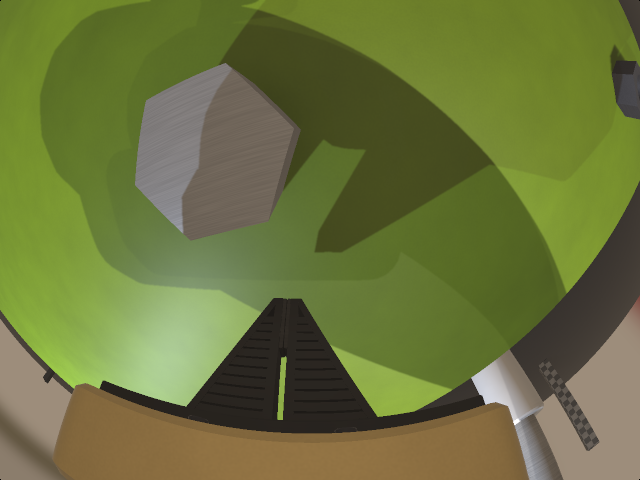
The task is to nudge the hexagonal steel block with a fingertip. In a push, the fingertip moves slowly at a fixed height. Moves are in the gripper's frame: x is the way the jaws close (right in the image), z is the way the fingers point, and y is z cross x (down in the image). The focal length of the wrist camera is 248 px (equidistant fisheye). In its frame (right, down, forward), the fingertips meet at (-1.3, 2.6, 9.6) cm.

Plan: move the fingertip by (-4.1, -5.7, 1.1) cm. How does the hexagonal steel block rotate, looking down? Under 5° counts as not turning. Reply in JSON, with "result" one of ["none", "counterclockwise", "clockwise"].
{"result": "clockwise"}

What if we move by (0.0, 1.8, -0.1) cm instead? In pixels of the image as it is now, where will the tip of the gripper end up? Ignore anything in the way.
(291, 331)
